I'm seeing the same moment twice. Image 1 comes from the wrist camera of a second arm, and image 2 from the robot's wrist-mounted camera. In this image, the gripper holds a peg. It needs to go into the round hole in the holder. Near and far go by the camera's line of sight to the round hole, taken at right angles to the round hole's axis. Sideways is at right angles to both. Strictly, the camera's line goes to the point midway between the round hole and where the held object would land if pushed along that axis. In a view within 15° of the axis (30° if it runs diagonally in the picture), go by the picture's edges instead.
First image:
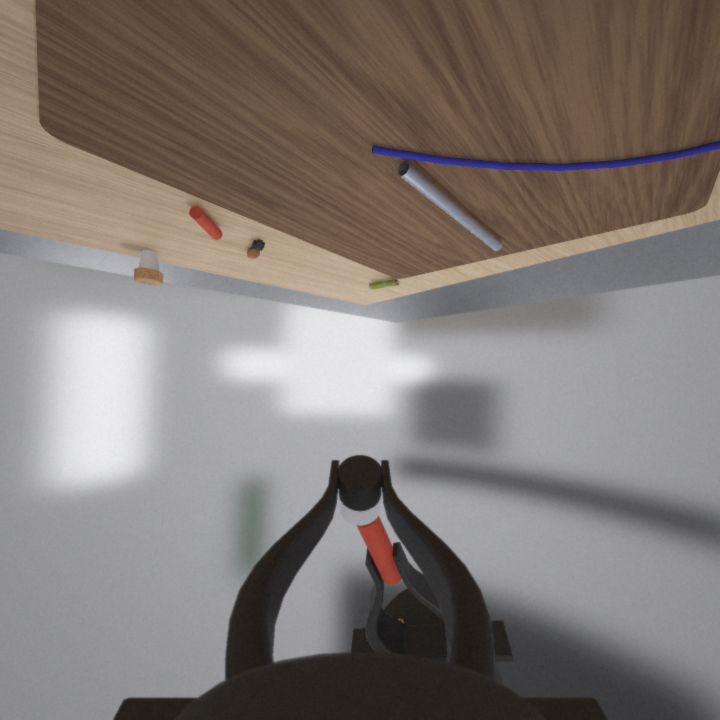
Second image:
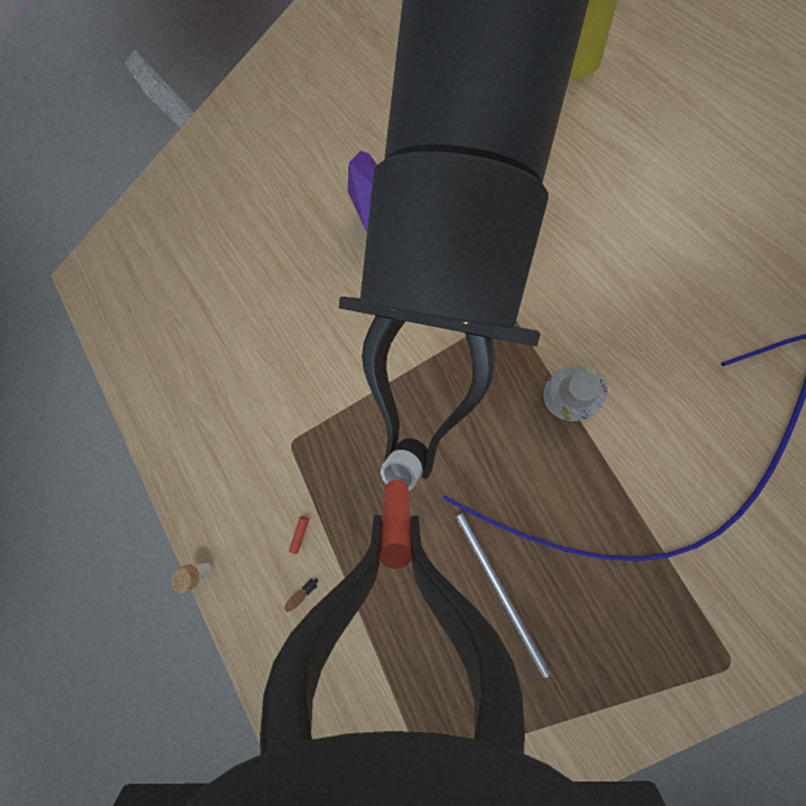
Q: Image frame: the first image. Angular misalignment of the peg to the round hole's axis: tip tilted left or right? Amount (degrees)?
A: 20° left
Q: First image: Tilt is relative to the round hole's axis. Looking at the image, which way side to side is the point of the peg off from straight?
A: Left
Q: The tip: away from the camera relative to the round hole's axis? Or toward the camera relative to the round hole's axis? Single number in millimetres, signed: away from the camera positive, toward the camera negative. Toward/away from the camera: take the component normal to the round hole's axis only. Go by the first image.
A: 1.1
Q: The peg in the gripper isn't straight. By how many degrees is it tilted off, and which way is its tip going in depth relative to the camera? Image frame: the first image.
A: 7°, tip away from the camera
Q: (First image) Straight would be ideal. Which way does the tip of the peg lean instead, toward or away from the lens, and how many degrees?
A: Away from the lens, 7°
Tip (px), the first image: [365, 516]
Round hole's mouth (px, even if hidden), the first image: [360, 506]
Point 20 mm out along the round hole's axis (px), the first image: [360, 532]
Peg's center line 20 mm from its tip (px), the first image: [378, 544]
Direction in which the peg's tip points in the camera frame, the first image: [-0.34, -0.88, -0.33]
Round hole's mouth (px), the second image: [397, 476]
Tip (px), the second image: [396, 490]
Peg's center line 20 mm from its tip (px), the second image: [396, 516]
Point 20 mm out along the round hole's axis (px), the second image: [382, 500]
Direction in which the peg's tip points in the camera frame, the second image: [-0.01, -0.35, 0.94]
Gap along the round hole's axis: 9.1 mm
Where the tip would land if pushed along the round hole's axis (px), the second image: [402, 479]
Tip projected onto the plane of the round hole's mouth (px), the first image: [366, 504]
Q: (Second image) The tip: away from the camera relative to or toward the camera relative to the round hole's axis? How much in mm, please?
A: 0.0 mm
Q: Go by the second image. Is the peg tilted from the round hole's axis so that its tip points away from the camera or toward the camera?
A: Away
